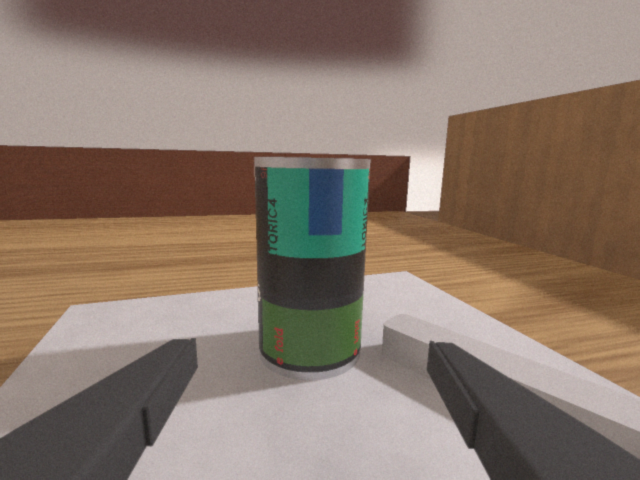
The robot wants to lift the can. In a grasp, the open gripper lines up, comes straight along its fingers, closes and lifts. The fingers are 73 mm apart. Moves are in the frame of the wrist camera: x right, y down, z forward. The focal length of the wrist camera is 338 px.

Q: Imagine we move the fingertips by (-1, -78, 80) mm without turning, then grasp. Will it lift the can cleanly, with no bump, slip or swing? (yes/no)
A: yes

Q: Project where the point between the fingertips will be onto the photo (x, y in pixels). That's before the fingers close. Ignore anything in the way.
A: (314, 164)

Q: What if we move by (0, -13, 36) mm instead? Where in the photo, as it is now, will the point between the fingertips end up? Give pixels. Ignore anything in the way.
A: (314, 294)

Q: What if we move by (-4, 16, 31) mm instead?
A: (305, 366)

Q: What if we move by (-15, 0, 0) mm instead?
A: (264, 353)

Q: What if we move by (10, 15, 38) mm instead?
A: (337, 359)

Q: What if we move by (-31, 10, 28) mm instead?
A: (237, 355)

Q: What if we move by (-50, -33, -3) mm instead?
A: (149, 250)

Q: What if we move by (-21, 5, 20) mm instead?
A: (259, 348)

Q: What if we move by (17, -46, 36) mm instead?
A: (354, 217)
